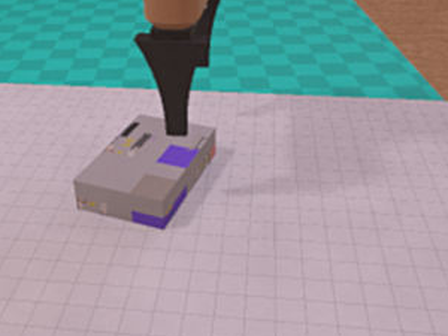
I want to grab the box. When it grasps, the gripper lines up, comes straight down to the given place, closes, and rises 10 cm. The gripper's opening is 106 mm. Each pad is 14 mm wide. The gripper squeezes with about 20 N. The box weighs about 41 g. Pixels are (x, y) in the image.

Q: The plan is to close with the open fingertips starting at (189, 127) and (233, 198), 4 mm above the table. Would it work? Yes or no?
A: No
